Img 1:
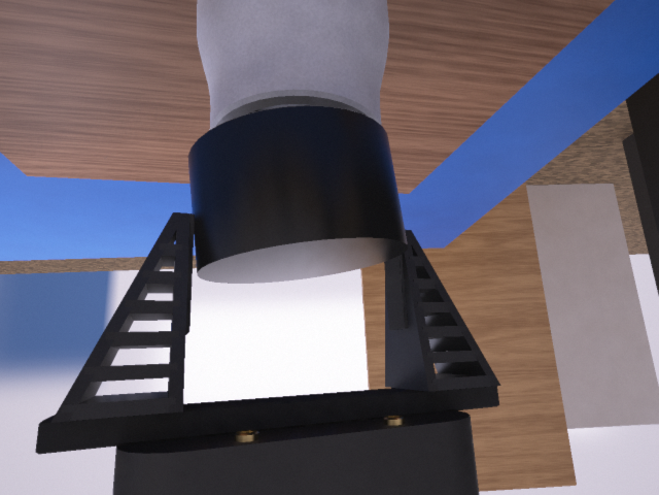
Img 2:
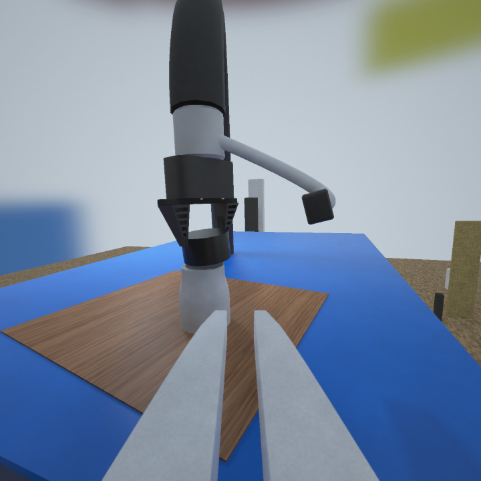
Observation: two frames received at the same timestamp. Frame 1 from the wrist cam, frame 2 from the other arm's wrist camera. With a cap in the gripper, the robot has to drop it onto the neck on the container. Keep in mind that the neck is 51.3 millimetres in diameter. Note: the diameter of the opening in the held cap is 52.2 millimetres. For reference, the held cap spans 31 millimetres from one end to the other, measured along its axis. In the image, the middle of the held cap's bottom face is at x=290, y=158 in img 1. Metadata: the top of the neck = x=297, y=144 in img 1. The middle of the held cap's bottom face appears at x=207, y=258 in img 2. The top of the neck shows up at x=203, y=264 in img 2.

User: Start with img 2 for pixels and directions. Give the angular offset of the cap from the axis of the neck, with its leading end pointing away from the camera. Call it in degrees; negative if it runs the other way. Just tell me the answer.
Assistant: 4
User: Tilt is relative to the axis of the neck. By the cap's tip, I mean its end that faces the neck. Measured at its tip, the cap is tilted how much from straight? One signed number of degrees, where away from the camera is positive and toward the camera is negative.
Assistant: +4°
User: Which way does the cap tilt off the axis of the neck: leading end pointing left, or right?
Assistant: Right
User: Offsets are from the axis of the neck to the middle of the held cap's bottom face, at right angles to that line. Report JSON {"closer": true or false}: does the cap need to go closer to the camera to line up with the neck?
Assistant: {"closer": false}
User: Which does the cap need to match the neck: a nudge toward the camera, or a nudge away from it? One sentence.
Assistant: It needs a nudge away from the camera.
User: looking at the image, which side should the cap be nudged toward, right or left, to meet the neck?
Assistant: left
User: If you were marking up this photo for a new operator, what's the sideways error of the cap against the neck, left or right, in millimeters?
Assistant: Right, 6 mm
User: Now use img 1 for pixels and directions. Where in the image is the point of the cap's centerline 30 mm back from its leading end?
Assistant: x=304, y=261
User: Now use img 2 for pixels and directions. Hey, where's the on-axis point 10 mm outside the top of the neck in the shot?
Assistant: x=202, y=256
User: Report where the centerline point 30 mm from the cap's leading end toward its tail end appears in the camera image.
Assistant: x=204, y=234
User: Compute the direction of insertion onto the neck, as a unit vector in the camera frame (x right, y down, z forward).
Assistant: [0.03, 0.99, 0.15]
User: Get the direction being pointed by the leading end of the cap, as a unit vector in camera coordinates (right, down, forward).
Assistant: [0.10, 0.97, 0.23]
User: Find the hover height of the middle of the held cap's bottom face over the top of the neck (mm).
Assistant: 8 mm
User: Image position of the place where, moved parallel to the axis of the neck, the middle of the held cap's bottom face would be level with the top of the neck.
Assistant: x=208, y=264
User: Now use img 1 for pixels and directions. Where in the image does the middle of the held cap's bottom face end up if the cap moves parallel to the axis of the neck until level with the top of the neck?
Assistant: x=290, y=134
